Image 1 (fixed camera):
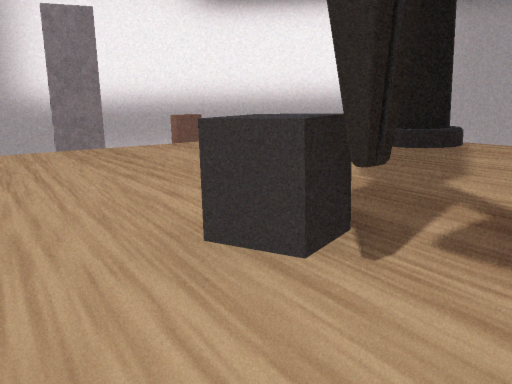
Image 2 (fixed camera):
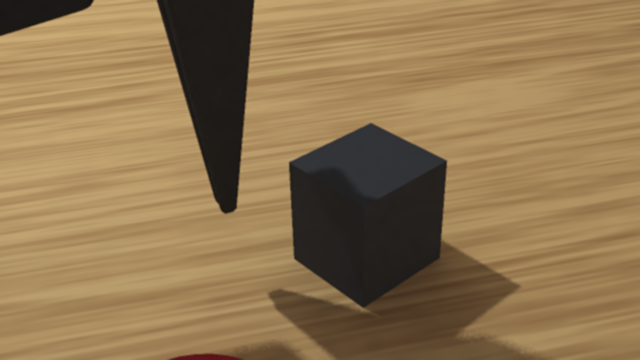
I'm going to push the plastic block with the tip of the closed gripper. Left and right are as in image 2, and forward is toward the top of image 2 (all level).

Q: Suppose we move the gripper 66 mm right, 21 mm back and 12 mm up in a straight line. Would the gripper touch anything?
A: Yes.
